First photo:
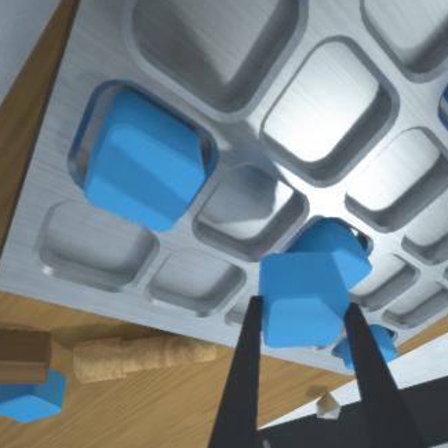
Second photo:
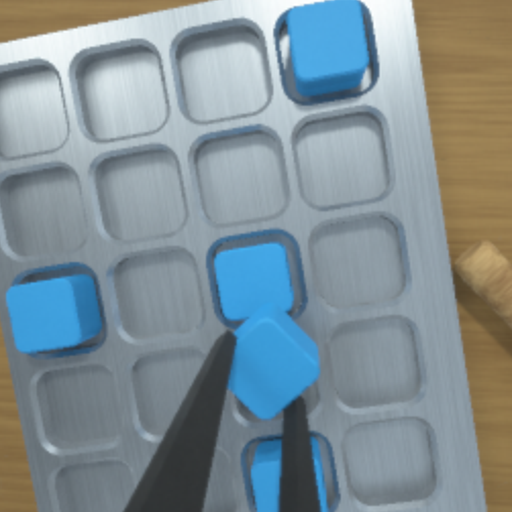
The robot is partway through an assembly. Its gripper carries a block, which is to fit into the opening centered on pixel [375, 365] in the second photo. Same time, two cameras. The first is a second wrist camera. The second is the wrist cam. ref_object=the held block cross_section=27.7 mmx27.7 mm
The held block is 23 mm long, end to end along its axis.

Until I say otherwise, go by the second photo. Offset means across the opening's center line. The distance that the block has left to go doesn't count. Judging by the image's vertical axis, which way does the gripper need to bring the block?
Down

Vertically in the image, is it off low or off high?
High

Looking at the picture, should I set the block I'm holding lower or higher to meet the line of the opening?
lower

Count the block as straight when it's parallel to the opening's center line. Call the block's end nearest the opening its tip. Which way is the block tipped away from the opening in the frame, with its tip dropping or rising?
rising

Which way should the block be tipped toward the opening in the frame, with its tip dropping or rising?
dropping

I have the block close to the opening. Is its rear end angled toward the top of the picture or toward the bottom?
Bottom

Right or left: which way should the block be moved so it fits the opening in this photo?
right

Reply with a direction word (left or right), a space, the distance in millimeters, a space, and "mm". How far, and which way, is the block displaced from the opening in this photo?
left 42 mm

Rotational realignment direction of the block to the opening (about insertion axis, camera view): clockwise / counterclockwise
clockwise
